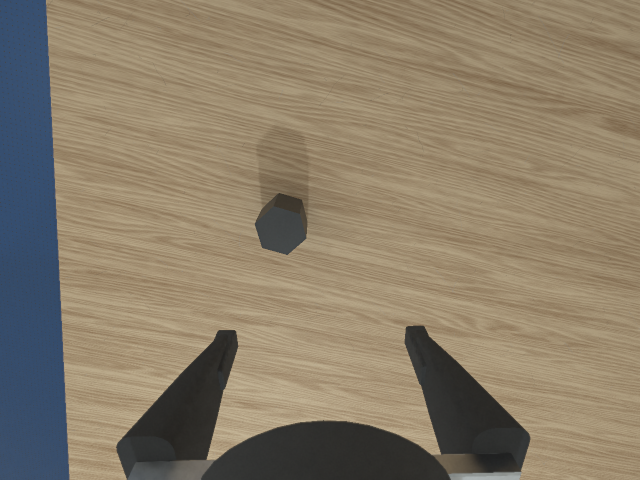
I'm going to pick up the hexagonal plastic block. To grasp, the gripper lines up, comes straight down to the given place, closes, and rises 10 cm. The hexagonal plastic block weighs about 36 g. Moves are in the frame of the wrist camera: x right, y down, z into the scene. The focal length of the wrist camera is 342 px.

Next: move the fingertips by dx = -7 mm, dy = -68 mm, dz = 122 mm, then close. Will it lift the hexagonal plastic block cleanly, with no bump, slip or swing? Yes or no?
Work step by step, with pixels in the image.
Open fingertips: [265, 210] and [359, 207]
Their height above the table: 15 mm
Way in: a finger hits the hexagonal plastic block at [260, 225].
Answer: No

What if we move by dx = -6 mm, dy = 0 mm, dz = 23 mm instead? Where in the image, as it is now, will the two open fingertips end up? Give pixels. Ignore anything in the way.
[237, 325] and [382, 322]

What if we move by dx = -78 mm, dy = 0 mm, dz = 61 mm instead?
[136, 310] and [255, 307]

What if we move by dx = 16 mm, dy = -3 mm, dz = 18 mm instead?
[277, 322] and [427, 318]

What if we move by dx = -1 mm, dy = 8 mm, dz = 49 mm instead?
[255, 327] and [382, 325]

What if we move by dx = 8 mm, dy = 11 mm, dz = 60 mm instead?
[272, 328] and [393, 325]

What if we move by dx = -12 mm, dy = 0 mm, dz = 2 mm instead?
[211, 337] and [376, 333]

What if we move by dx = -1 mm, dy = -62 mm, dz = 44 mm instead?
[254, 209] and [384, 206]

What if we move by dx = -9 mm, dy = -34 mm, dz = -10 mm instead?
[211, 264] and [389, 260]
